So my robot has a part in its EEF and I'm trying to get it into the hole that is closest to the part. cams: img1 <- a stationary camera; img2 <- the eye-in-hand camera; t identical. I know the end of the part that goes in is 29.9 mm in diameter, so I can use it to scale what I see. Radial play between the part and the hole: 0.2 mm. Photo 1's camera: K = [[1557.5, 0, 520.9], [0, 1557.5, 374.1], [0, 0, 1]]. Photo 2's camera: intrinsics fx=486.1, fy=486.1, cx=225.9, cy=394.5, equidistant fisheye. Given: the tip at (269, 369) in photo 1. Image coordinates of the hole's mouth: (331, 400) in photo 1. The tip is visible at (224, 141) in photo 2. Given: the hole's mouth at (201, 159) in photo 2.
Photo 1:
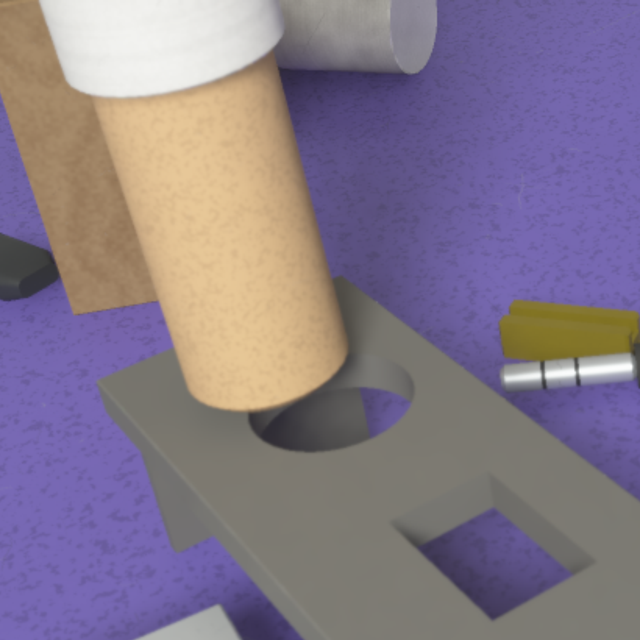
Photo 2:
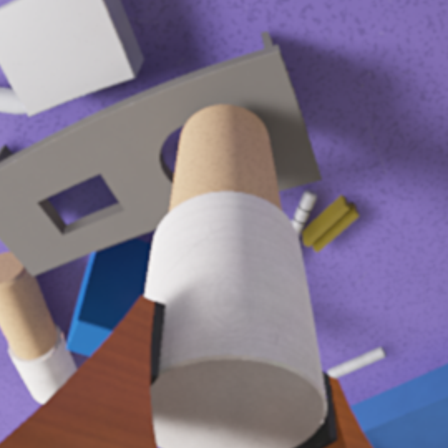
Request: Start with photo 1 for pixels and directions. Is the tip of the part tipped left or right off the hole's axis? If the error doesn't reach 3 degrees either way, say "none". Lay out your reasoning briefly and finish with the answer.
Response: Tip at (269, 369)
50 mm back along its center line: (196, 120)
If it were straight, that would be at (206, 119)
The difference has a component of 9.8 px left
At about 6.17 px/mm, that's 9.8 / 6.17 = 1.6 mm
Its back end leans asin(1.6 / 50) = 2° that way, so its tip points right
Answer: none

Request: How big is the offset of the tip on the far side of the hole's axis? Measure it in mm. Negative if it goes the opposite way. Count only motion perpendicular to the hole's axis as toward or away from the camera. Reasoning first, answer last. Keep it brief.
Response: Photo 1: tip at (269, 369), hole at (331, 400)
Photo 2: tip at (224, 141), hole at (201, 159)
Let g be the gap along the axis, d the offset away from photo 1's camera, and s the offset to the right in photo 1
s ≈ -9.4 mm
In photo 1 it looks 8.0 mm out along the axis: 0.83 g + 0.56 d + 0.01 s = 8.0
In photo 2 it looks 7.4 mm across the axis (right is positive): 0.99 d + 0.11 s = 7.4
Solving: g = 4.0 mm, d = 8.5 mm
Answer: 8.5

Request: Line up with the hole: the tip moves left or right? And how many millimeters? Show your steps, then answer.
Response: Tip at (269, 369), hole at (331, 400)
Gap along the axis ≈ 4.2 mm
Pushed straight in, it lands at (274, 388)
Its miss has a component of 52.2 px left
Scale that way ≈ 5.56 px/mm
Offset = 52.2 / 5.56 = 9.4 mm
Answer: right, 9.4 mm
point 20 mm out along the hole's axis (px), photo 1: (309, 307)
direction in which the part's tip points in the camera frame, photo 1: [0.15, 0.82, 0.56]
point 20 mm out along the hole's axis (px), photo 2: (199, 188)
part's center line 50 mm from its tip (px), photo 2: (226, 223)
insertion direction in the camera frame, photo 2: [0.00, -0.84, 0.54]
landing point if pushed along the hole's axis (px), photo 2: (224, 136)

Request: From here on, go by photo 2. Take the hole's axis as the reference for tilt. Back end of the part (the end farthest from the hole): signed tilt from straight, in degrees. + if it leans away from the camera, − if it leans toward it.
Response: -2°

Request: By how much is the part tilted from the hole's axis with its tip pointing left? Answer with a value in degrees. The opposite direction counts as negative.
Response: 0
